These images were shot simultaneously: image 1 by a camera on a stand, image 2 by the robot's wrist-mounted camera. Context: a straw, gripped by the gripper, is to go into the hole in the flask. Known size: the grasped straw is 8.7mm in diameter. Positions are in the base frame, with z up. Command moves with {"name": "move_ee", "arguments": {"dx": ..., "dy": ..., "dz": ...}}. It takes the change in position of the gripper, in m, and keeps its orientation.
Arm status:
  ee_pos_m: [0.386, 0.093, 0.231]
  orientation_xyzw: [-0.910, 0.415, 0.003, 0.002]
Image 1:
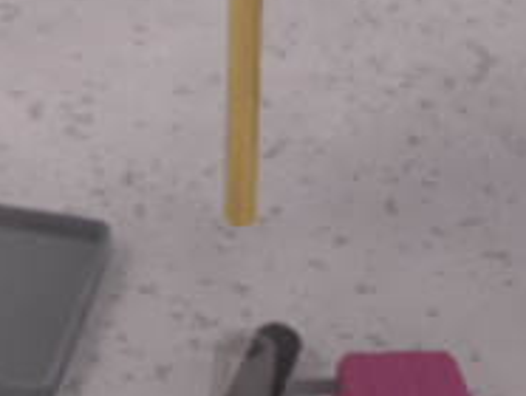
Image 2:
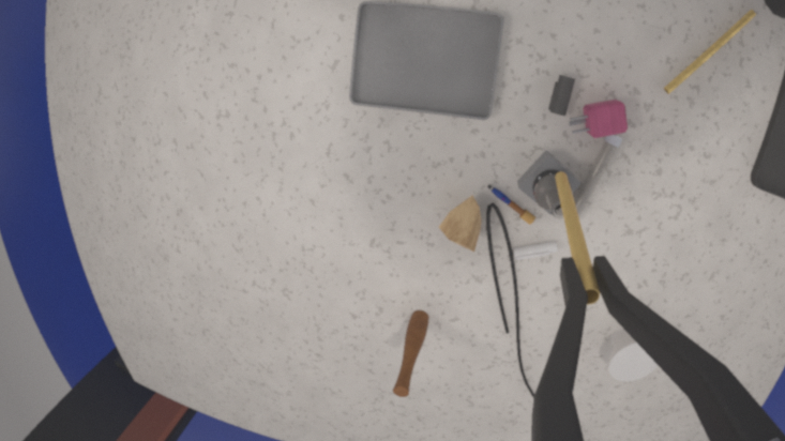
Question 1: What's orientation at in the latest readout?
[-0.910, 0.415, 0.003, 0.002]

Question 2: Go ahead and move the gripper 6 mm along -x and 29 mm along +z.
{"name": "move_ee", "arguments": {"dx": -0.006, "dy": 0.000, "dz": 0.029}}
